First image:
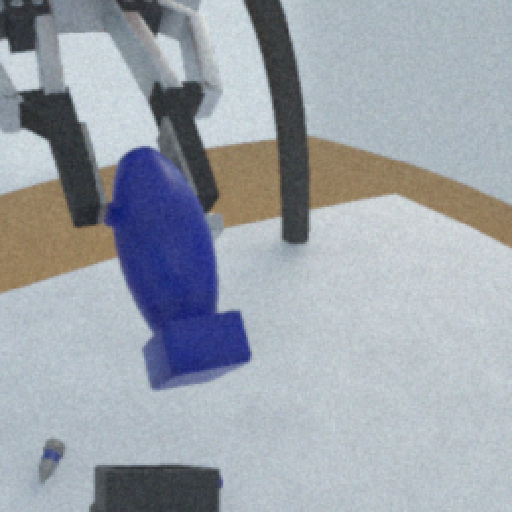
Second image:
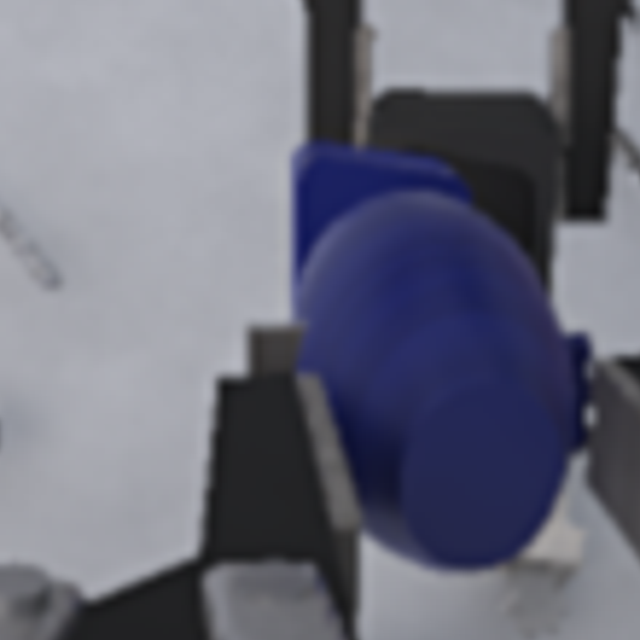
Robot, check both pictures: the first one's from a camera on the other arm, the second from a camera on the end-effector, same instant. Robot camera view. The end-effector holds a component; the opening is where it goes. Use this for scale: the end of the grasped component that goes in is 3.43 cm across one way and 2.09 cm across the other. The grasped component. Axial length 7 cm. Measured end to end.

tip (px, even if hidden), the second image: (369,267)
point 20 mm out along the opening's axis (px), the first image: (148,393)
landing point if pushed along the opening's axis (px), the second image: (376,228)
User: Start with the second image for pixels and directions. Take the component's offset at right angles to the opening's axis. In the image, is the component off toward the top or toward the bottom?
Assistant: Top
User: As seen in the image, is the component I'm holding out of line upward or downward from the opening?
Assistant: upward
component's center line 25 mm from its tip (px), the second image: (399,323)
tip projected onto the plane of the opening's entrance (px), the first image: (198,466)
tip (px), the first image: (196,378)
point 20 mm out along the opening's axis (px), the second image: (463,302)
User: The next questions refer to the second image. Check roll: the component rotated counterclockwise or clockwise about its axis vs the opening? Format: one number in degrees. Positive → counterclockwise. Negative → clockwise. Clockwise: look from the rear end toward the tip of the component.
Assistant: 2
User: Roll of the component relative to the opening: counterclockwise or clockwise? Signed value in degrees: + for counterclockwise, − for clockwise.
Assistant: 2
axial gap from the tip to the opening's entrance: 23.4 mm
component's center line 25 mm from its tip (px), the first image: (175,291)
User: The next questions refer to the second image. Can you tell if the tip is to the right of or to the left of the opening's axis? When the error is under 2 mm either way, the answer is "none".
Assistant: left
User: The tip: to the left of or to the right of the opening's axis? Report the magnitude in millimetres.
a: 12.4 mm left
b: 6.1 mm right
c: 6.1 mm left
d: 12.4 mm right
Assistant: a
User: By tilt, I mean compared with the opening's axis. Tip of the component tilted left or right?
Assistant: Left
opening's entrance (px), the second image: (460,266)
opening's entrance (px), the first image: (149,466)
